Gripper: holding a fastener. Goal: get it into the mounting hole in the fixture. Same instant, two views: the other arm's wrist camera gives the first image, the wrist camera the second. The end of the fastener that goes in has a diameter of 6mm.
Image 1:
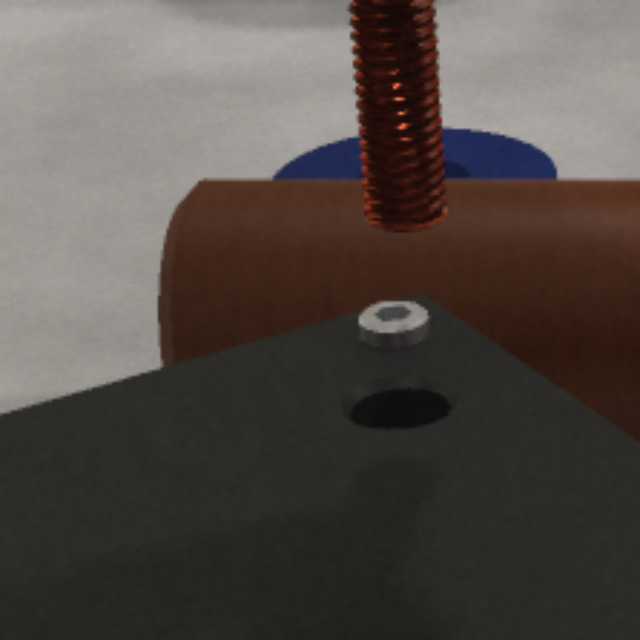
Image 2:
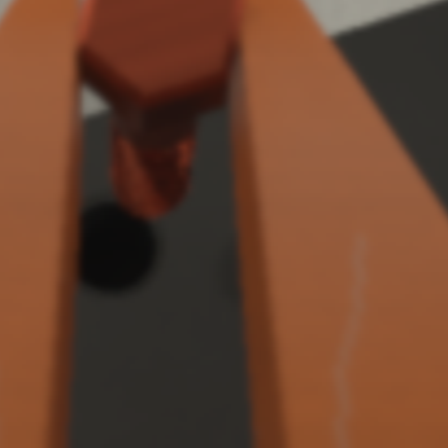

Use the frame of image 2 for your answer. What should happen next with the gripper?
Shift the fastener 3 mm left and 1 mm down in the image. Then guide it straight in.
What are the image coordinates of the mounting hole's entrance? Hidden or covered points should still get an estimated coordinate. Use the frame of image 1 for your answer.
[399, 402]
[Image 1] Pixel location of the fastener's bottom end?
[406, 216]
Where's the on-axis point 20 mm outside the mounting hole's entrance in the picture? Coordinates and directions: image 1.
[373, 149]
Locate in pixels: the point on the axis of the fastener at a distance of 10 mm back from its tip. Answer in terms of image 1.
[397, 79]
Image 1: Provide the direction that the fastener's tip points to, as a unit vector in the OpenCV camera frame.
[0.00, 0.83, 0.56]
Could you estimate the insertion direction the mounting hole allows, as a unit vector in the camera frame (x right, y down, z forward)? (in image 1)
[0.03, 0.83, 0.56]
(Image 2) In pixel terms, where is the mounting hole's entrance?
[110, 244]
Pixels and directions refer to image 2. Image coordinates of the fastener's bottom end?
[150, 180]
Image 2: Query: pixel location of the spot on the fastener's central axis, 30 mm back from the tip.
[158, 44]
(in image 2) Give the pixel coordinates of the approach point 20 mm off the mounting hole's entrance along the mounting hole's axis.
[106, 185]
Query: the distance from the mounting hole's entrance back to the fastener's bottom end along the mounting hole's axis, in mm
16 mm
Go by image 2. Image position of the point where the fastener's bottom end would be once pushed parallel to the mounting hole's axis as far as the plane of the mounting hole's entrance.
[149, 227]
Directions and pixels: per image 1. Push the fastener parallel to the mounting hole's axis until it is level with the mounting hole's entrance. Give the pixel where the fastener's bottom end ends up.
[425, 418]
